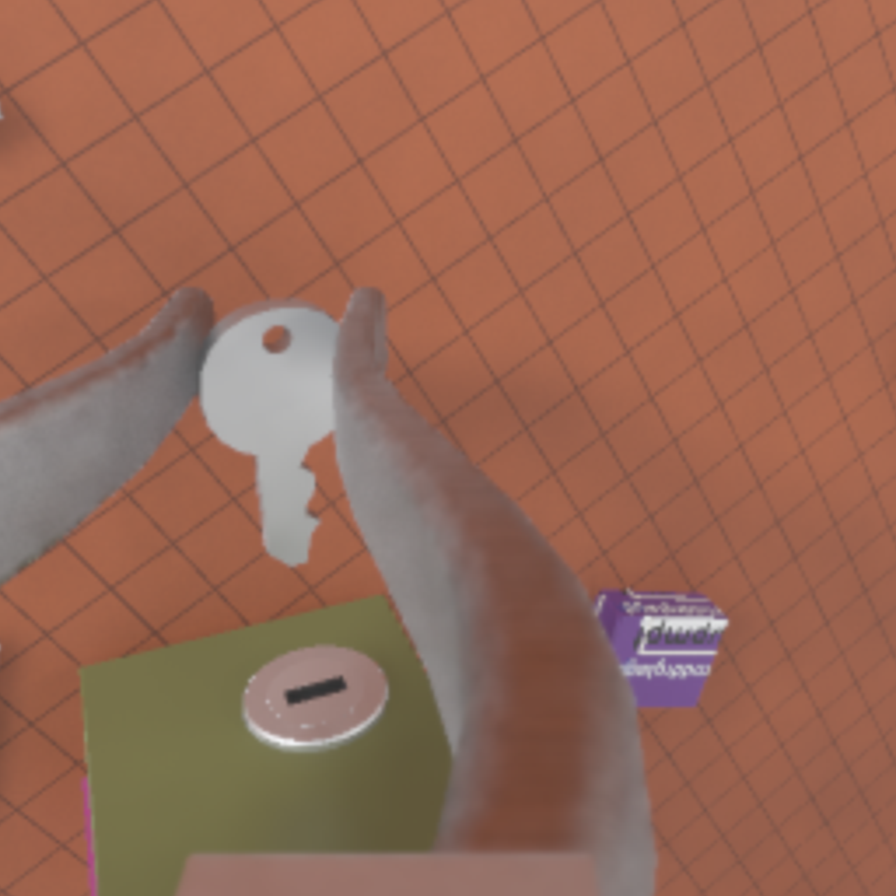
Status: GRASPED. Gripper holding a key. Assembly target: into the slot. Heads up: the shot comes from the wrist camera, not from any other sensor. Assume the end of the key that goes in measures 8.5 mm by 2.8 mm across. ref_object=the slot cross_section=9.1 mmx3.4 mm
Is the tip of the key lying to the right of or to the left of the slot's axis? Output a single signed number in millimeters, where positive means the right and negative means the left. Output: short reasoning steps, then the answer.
Leading end at [297, 558], slot at [315, 690]
Gap along the axis ≈ 20.7 mm
Pushed straight in, it lands at [305, 675]
Its miss has a component of 9.3 px to the left
Scale that way ≈ 6.77 px/mm
Offset = 9.3 / 6.77 = 1.4 mm
So: -1.4
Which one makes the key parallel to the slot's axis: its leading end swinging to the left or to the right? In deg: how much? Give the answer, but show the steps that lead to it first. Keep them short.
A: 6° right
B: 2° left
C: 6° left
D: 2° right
Leading end at [297, 558]
30 mm back along its center line: [277, 373]
If it were straight, that would be at [283, 368]
The difference has a component of 6.3 px to the left
At about 7.55 px/mm, that's 6.3 / 7.55 = 0.8 mm
Its rear end leans asin(0.8 / 30) = 2° that way, so its leading end points to the right
So: B
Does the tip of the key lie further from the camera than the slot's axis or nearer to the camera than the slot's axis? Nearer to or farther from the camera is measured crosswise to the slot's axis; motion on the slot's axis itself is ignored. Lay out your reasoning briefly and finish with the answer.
Leading end at [297, 558], slot at [315, 690]
Gap along the axis ≈ 20.7 mm
Pushed straight in, it lands at [305, 675]
Its miss has a component of 16.7 px further from the camera
Scale that way ≈ 4.44 px/mm
Offset = 16.7 / 4.44 = 3.8 mm
So: Further
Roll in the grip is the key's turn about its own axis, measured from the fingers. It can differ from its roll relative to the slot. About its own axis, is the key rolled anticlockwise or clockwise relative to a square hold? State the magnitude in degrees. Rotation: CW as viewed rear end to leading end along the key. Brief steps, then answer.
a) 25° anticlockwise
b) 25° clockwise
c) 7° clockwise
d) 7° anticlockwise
Across its leading end, its midline runs from [288, 561] to [305, 556]
Square in the fingers, that would run from [288, 558] to [305, 558]
So it's rolled about 25° anticlockwise
So: a
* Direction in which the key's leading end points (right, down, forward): [0.02, 0.93, 0.38]
